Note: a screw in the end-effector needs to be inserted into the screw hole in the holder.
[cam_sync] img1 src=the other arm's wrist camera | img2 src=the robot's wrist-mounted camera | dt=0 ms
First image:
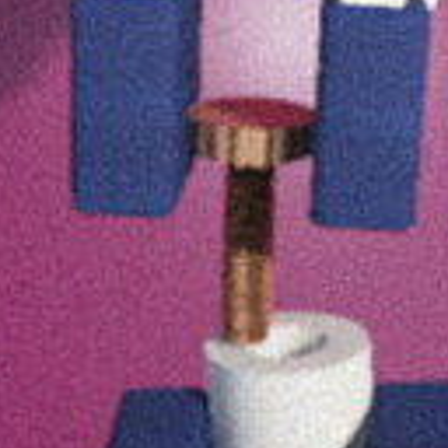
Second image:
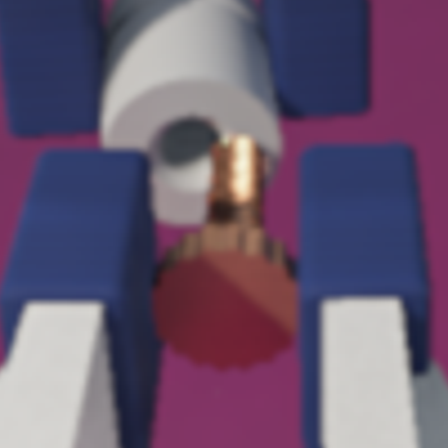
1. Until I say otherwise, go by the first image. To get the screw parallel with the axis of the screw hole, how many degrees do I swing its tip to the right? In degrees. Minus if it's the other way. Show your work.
Tip at (245, 336)
20 mm back along its center line: (252, 136)
If it were straight, that would be at (232, 133)
The difference has a component of 19.9 px to the right
At about 10.95 px/mm, that's 19.9 / 10.95 = 1.8 mm
Its tail end leans asin(1.8 / 20) = 5° that way, so its tip points to the left
Final answer: 5

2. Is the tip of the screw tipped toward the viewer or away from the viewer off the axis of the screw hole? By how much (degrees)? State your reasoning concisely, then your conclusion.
Tip at (245, 336)
20 mm back along its center line: (252, 136)
If it were straight, that would be at (232, 133)
The difference has a component of 3.1 px toward the viewer
At about 2.3 px/mm, that's 3.1 / 2.3 = 1.3 mm
Its tail end leans asin(1.3 / 20) = 4° that way, so its tip points away from the viewer
Final answer: away, 4°

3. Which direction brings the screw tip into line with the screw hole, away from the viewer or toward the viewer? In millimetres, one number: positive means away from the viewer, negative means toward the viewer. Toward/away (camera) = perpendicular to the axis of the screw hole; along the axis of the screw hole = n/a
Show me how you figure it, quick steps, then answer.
The first image: tip at (245, 336), screw hole at (287, 341)
The second image: tip at (238, 158), screw hole at (192, 153)
Let g be the gap along the axis, d the offset away from the first image's camera, and s the offset to the right in the first image
s ≈ -4.0 mm
In the first image it looks 0.7 mm out along the axis: 0.93 g + 0.37 d + 0.01 s = 0.7
In the second image it looks 0.7 mm out along the axis: 0.57 g + 0.82 d + 0.08 s = 0.7
Solving: g = 0.4 mm, d = 1.0 mm
Final answer: -1.0
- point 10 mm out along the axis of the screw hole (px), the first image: (281, 242)
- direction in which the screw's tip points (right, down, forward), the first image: [-0.04, 0.94, 0.34]
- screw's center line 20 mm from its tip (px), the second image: (228, 293)
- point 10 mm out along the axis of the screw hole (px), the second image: (196, 221)
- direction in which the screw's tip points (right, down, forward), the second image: [0.05, -0.41, 0.91]
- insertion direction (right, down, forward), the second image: [-0.05, -0.46, 0.89]
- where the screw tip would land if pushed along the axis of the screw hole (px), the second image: (238, 156)
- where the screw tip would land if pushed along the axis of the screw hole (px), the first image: (245, 340)
